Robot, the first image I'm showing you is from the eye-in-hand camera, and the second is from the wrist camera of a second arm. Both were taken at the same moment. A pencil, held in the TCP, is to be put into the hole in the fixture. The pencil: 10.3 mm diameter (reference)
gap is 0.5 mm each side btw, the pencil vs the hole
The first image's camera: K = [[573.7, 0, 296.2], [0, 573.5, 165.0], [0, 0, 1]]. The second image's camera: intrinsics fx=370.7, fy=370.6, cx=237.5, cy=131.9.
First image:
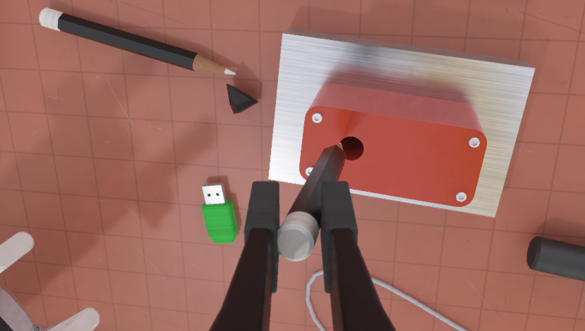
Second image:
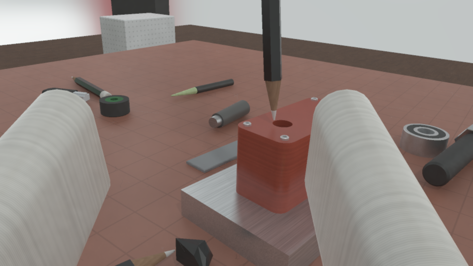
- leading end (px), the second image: (274, 119)
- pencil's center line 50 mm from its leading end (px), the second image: (271, 25)
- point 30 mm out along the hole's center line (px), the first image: (344, 174)
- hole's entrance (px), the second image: (282, 123)
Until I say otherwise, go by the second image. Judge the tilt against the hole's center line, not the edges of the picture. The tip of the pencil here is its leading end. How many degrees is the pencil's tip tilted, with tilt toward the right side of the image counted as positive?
5°
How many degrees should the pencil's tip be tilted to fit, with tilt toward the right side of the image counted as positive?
-5°
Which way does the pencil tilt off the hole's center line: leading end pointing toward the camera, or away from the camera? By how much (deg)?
toward, 3°
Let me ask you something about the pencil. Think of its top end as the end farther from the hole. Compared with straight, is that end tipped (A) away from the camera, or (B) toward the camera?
A
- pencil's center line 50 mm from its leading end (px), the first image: (325, 176)
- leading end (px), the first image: (340, 143)
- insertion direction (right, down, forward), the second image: [-0.03, 0.92, 0.39]
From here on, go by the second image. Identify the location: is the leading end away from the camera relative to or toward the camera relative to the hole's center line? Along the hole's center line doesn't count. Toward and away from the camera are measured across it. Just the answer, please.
toward
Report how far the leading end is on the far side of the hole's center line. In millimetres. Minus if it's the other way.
-3
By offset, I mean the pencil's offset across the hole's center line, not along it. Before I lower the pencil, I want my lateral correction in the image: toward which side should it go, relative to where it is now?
The right.
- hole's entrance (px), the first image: (350, 148)
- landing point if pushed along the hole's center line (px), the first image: (340, 141)
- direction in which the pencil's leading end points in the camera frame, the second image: [0.06, 0.94, 0.33]
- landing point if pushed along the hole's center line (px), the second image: (273, 124)
